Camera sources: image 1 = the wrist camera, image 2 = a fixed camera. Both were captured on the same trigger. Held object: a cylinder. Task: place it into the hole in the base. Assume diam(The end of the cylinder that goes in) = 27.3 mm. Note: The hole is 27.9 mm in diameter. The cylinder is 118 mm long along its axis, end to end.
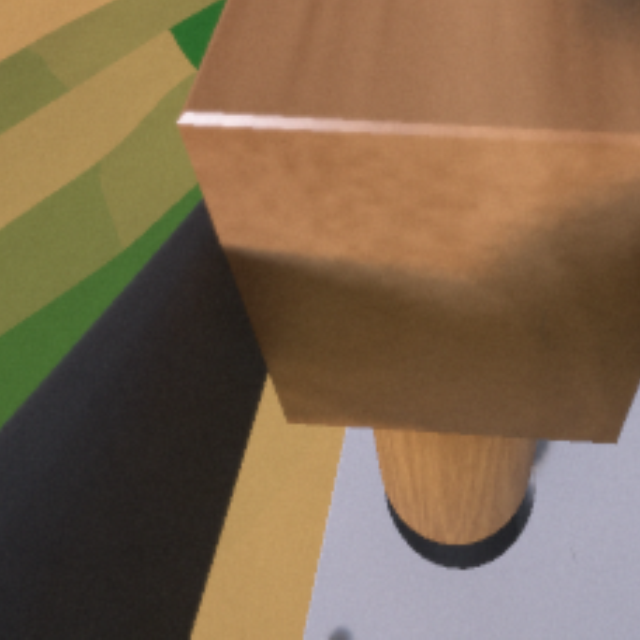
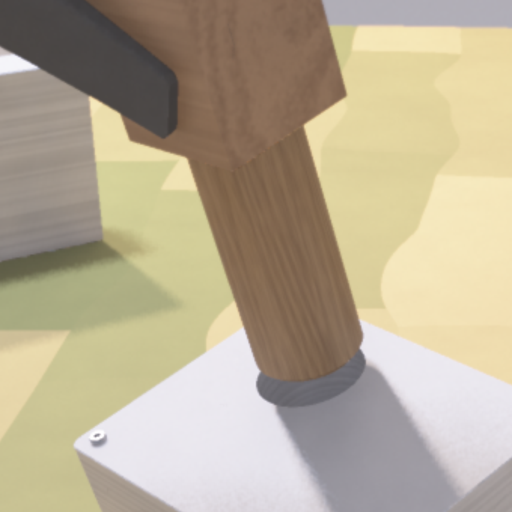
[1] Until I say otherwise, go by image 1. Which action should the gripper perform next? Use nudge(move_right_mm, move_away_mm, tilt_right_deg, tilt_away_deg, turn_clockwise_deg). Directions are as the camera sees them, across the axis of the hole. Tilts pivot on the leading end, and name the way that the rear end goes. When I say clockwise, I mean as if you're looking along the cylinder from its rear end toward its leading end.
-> nudge(0.9, -1.3, 0, 0, 0)
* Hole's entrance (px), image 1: [460, 472]
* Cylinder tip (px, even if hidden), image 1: [455, 453]
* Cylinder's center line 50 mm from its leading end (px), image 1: [457, 328]
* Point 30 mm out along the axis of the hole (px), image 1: [461, 410]
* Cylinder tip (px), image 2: [311, 353]
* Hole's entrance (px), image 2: [310, 372]
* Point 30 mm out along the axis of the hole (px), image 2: [279, 271]
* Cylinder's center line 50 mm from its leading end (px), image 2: [256, 177]
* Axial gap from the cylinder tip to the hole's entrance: 5.7 mm
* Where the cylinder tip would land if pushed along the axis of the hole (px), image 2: [317, 371]
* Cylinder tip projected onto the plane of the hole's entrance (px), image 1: [455, 464]

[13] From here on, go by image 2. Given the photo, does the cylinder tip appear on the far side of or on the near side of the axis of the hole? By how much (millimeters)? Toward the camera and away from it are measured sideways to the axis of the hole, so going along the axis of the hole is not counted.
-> Near side, 0.6 mm
